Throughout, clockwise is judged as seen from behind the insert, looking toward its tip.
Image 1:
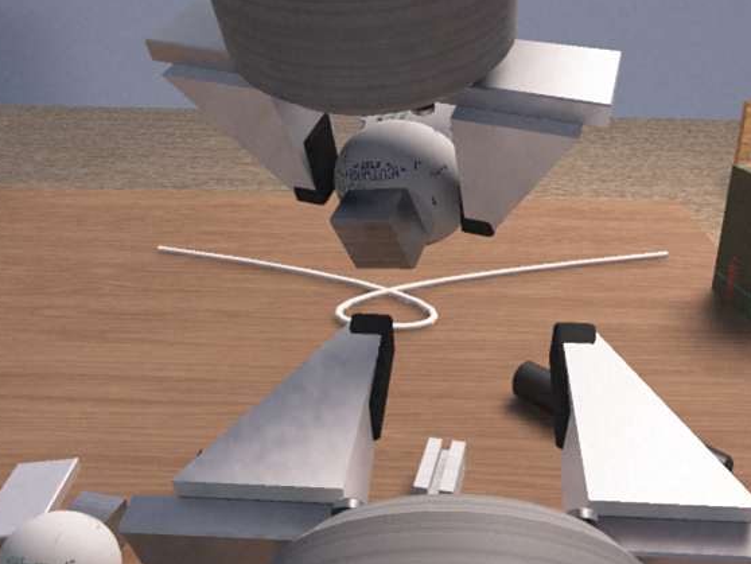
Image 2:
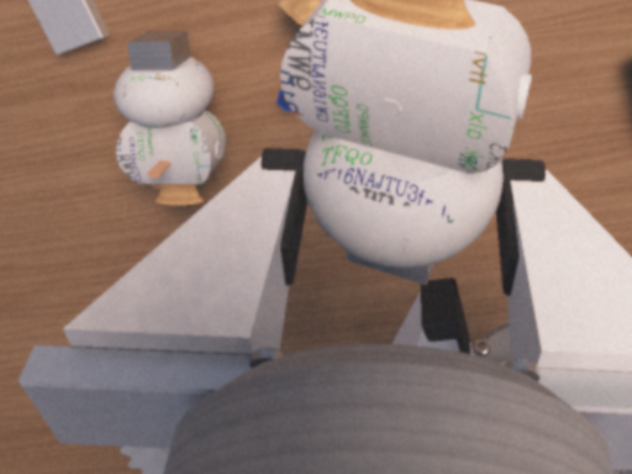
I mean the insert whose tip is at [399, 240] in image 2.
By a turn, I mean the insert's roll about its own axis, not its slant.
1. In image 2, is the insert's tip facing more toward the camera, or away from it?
away
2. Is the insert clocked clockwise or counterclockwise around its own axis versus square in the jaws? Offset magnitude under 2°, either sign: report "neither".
clockwise
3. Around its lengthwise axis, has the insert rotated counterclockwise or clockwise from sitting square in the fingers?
clockwise
